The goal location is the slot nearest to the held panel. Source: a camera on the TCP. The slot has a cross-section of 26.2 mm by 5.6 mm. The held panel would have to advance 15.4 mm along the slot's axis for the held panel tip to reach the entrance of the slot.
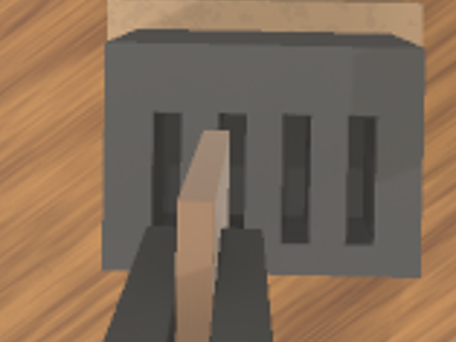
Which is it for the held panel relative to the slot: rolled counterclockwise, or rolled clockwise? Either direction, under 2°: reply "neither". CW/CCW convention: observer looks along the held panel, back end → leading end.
neither

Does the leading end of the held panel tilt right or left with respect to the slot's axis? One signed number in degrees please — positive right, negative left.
0

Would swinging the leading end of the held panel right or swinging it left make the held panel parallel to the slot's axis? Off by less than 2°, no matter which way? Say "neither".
neither

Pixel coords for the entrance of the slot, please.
[231, 178]

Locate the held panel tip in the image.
[215, 198]

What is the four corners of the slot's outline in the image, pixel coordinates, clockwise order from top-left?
[218, 113], [246, 114], [244, 242], [216, 241]

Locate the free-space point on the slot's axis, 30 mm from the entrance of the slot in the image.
[225, 217]

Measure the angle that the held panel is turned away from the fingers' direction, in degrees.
11°

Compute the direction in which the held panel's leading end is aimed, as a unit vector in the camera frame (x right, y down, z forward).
[0.01, -0.02, 1.00]

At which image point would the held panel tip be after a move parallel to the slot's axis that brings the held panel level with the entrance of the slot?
[219, 179]

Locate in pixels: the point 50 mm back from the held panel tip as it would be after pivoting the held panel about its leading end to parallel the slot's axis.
[196, 290]
